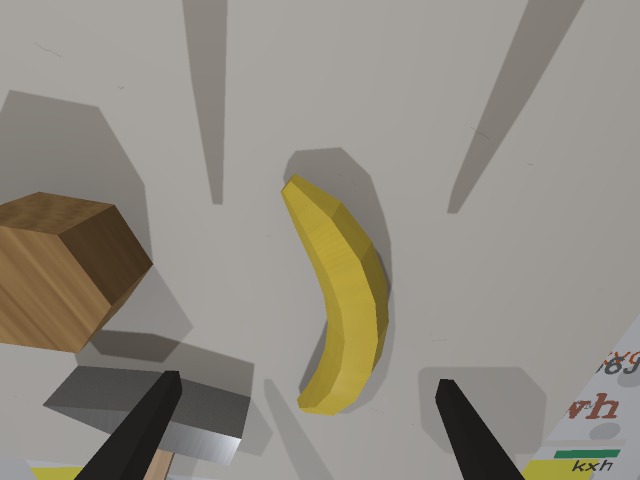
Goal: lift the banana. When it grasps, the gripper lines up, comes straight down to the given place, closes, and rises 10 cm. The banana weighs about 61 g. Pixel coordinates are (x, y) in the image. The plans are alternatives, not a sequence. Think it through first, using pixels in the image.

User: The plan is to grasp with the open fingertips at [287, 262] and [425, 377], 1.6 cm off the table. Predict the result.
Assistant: Way in: clear.
The fingers overlap it by 1.0 cm from their tips.
They meet a corner or a slope.
That's too steep for friction to hold.
Answer: It slips out of the fingers as they lift.

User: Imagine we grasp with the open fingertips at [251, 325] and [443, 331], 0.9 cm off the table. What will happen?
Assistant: Way in: clear.
The fingers overlap it by 1.7 cm from their tips.
Width at the pads: 3.0 cm
Once gripped, the pads press on it head-on.
Weight: about 61 g
Center of mass: [343, 321], 1.0 cm horizontally from the middle of where it's gripped
The pads can hold that.
Answer: It's held firmly, and lifts cleanly.

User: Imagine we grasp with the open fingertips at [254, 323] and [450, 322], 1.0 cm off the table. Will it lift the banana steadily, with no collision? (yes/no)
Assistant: Way in: clear.
The fingers overlap it by 1.6 cm from their tips.
Width at the pads: 3.0 cm
Once gripped, the pads press on it head-on.
Weight: about 61 g
Center of mass: [343, 321], 0.7 cm horizontally from the middle of where it's gripped
The pads can hold that.
Answer: yes
